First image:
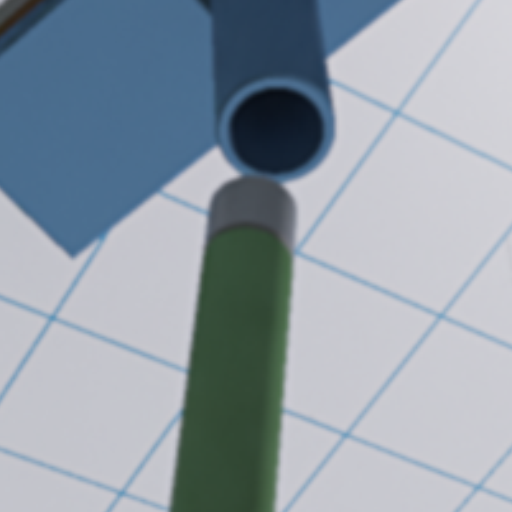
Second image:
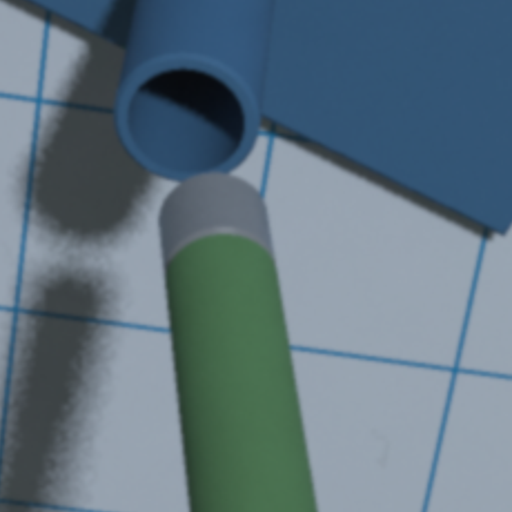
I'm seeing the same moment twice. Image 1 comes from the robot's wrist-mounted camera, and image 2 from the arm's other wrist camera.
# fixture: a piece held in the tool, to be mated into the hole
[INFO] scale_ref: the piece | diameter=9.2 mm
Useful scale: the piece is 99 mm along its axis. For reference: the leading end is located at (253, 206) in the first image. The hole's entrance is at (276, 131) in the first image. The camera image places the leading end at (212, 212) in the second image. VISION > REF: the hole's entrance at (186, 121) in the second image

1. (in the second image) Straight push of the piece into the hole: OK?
Not yet. Tilt the piece's tail end 8.8 deg left, pivoting on its leading end. Shift the piece 0.003 m left and 0.001 m to the near side. Then slide it straight in.
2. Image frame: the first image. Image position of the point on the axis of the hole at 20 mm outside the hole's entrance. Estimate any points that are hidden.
(284, 224)
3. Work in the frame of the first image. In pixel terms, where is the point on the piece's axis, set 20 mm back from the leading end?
(240, 331)
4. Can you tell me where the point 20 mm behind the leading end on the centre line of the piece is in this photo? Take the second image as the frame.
(232, 356)
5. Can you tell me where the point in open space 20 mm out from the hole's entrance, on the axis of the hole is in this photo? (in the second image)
(165, 243)
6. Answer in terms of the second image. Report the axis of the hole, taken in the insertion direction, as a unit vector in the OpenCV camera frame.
[0.03, -0.63, 0.77]
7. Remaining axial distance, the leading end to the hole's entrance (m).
0.012 m
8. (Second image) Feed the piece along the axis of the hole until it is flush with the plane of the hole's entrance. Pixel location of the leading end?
(222, 139)
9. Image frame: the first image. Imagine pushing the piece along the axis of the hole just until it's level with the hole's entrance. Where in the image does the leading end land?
(249, 151)
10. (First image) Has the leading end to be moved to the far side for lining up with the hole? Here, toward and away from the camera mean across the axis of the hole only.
no
